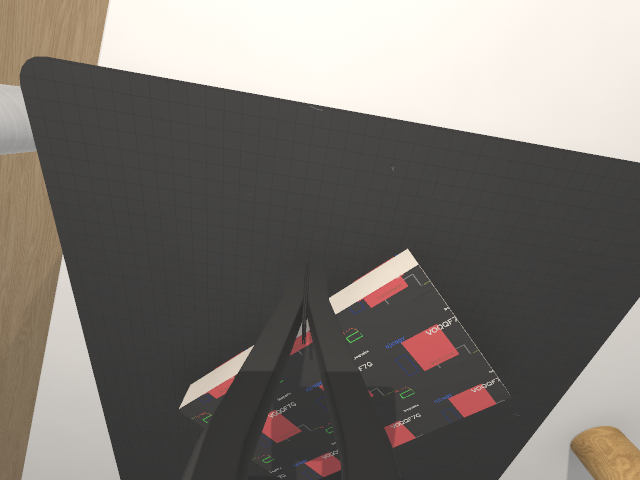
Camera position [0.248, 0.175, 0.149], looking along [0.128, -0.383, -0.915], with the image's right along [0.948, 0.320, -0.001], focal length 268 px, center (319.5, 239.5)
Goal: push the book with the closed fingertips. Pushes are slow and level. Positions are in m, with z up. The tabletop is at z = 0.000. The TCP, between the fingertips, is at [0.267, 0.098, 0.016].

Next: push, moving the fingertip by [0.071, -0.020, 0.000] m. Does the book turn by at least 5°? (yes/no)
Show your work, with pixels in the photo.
The push goes from [307, 272] to [404, 328].
In the photo, it goes mostly right.
The center of mass is at [341, 390]. Projected to the push's height, it's at [341, 396].
The push's line passes above the center of mass.
Pushing right, above the center of mass, turns it clockwise.
Answer: yes

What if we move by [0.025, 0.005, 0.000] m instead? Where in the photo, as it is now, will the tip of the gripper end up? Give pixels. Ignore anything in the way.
[351, 277]
